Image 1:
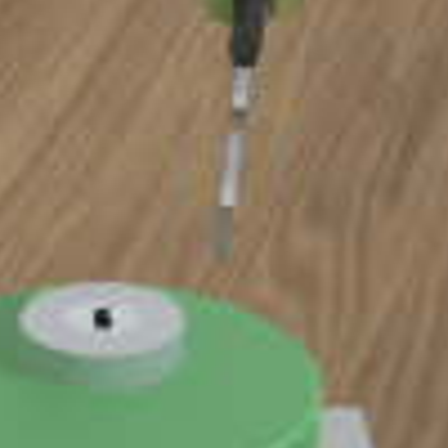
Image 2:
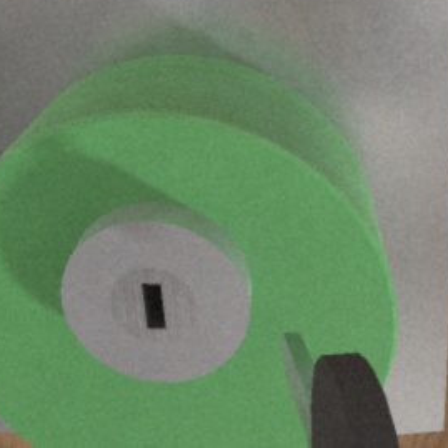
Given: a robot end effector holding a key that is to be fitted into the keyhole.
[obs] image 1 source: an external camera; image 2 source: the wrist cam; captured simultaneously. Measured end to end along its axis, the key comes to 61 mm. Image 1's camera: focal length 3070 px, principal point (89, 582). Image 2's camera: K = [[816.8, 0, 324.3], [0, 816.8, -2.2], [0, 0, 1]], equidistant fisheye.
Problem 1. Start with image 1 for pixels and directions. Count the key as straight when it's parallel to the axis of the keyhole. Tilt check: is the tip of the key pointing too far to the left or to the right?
left

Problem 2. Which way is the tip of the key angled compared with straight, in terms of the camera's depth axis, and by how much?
Toward the camera, 16.7°

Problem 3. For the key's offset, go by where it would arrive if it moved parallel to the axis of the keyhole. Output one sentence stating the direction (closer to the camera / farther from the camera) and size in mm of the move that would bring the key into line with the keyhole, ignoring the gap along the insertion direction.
Move it 0.8 mm closer to the camera.

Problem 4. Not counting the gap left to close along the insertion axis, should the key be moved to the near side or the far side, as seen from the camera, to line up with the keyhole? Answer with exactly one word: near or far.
near

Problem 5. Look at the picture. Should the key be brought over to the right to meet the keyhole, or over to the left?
left

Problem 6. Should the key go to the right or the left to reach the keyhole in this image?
The left

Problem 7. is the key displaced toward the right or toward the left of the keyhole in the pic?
toward the right
